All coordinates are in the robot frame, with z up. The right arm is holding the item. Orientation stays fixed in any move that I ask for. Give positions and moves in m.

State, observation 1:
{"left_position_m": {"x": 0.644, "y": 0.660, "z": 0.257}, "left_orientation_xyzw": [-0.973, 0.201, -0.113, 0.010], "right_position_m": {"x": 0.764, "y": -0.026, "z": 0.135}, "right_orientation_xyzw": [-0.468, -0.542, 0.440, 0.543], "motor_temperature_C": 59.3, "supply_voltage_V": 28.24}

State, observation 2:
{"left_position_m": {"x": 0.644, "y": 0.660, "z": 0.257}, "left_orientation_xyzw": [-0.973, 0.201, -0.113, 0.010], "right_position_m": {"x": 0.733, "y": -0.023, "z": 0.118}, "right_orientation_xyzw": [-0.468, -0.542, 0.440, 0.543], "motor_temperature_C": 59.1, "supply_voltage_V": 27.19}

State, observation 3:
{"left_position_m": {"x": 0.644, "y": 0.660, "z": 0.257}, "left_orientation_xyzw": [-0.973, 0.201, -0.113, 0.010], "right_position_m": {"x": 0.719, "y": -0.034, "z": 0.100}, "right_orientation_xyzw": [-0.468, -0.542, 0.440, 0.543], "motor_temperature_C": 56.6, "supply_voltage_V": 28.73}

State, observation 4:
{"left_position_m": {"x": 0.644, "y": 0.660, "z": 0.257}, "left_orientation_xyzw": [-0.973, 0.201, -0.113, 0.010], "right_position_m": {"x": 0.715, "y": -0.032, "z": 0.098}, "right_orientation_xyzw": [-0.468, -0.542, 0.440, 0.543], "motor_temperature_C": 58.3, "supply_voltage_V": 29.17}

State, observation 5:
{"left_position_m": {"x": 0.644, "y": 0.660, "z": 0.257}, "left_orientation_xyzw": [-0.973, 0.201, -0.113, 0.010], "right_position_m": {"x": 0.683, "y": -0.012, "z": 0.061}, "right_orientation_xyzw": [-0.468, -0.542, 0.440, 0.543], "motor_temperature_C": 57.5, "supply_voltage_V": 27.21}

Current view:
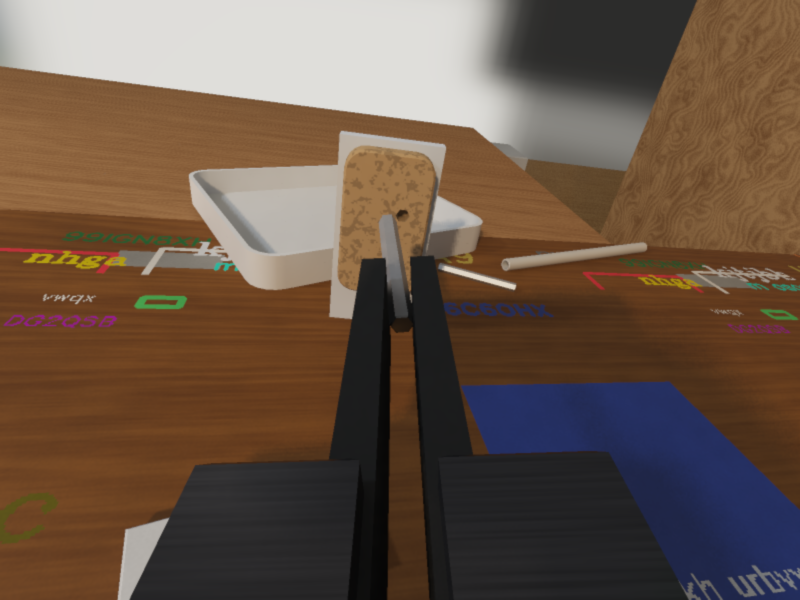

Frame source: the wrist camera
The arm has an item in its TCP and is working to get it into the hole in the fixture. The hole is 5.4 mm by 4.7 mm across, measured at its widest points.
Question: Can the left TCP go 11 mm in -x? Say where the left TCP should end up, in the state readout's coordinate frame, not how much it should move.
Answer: {"x": 0.633, "y": 0.660, "z": 0.257}
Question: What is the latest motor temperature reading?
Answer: 57.5 C
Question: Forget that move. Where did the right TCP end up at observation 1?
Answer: {"x": 0.764, "y": -0.026, "z": 0.135}
